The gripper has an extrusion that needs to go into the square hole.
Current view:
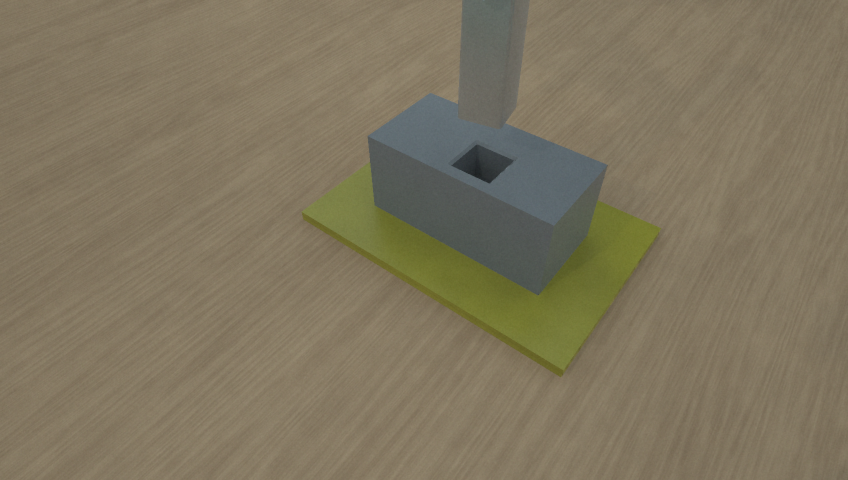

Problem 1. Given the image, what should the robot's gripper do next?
Twist the extrusion 11.4° clockwise, as seen from its upper end. Then slide it straight in.

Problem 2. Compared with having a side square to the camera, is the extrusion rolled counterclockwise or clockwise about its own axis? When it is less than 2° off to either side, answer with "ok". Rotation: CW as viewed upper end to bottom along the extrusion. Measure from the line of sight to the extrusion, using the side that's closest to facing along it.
Clockwise
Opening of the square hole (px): (483, 160)
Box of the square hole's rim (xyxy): [451, 141, 514, 181]
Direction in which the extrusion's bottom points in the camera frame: [0.01, 0.70, 0.72]
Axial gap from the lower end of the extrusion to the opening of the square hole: 26.2 mm
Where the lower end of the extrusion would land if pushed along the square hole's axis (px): (483, 160)
